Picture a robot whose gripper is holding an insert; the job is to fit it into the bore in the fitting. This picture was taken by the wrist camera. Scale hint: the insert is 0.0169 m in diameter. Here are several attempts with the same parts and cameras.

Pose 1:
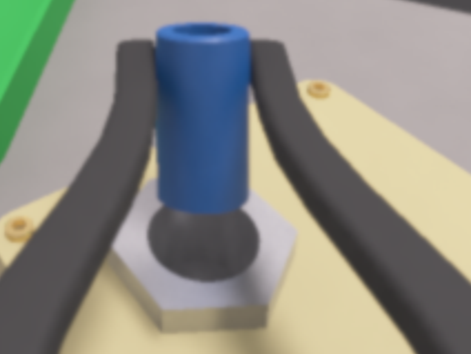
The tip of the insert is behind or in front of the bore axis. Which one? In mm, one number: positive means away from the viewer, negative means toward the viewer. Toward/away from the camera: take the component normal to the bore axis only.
4.5

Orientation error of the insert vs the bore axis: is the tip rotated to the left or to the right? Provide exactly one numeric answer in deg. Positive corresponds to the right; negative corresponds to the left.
3

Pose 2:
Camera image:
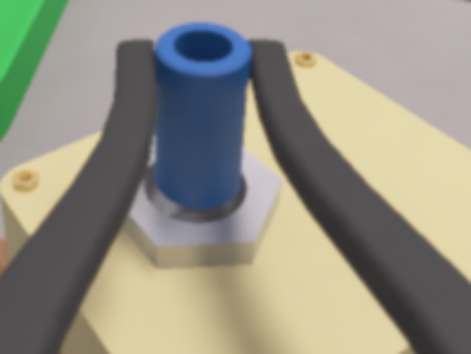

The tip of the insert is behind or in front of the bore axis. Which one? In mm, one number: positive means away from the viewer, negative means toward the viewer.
0.4

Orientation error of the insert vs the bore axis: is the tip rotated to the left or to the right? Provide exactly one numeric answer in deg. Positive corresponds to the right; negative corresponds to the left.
0

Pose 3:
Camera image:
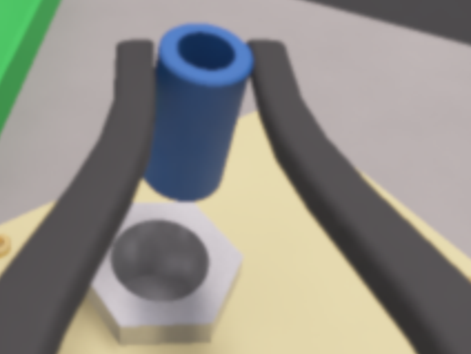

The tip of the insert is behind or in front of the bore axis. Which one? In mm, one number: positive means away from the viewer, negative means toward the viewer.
5.8

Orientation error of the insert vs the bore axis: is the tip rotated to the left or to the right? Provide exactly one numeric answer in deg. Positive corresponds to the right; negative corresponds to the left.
-5

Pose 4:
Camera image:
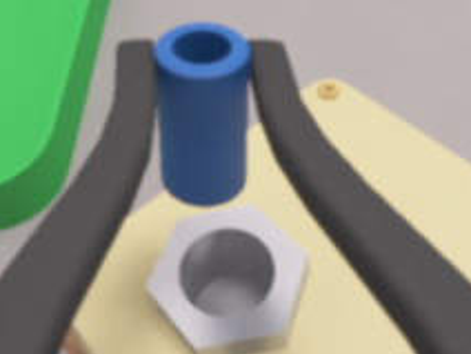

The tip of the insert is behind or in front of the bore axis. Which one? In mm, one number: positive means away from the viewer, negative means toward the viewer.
4.8

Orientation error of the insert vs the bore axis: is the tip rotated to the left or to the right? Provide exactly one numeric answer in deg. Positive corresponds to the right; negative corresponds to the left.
-10
